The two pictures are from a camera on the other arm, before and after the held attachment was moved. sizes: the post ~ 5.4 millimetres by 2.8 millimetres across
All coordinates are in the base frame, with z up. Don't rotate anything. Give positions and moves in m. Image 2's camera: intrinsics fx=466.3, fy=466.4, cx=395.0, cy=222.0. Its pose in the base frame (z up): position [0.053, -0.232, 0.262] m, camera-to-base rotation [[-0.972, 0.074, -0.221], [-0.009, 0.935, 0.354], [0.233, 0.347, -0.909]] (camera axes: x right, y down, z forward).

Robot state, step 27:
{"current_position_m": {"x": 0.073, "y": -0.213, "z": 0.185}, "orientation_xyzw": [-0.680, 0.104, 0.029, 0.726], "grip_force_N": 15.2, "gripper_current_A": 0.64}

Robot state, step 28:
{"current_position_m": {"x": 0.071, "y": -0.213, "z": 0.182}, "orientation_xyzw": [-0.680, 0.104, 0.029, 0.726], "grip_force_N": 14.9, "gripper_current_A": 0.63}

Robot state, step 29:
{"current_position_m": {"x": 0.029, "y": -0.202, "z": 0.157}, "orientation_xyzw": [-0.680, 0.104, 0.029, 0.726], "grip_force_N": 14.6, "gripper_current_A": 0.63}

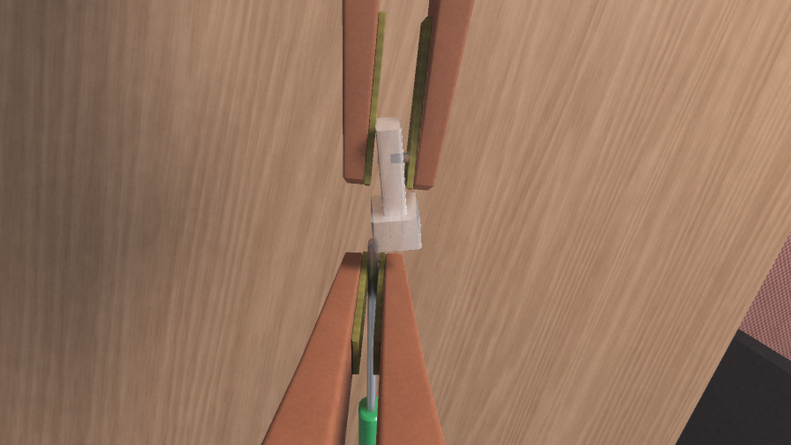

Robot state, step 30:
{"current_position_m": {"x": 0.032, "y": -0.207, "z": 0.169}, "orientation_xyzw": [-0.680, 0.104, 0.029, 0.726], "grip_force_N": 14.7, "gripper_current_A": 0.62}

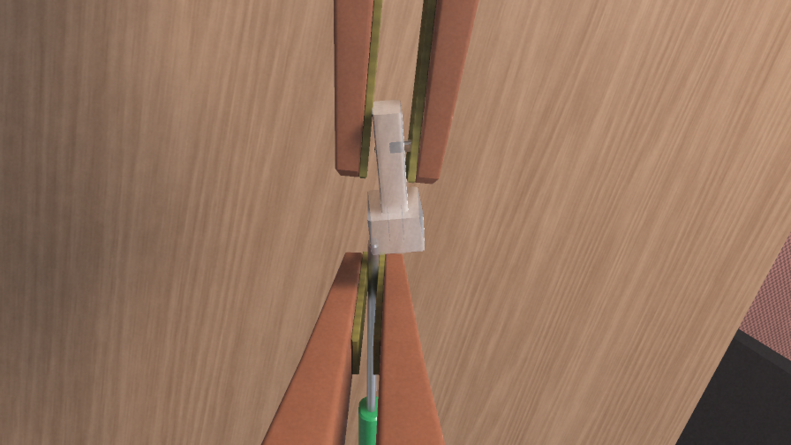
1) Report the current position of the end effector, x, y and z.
{"x": 0.032, "y": -0.207, "z": 0.169}
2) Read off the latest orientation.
[-0.680, 0.104, 0.029, 0.726]
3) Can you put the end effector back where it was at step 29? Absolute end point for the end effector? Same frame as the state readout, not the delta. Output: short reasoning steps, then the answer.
Now at {"x": 0.032, "y": -0.207, "z": 0.169}
Move by {"x": -0.003, "y": 0.005, "z": -0.012}
x: 0.032 - 0.003 = 0.029
y: -0.207 + 0.005 = -0.202
z: 0.169 - 0.012 = 0.157
=> {"x": 0.029, "y": -0.202, "z": 0.157}
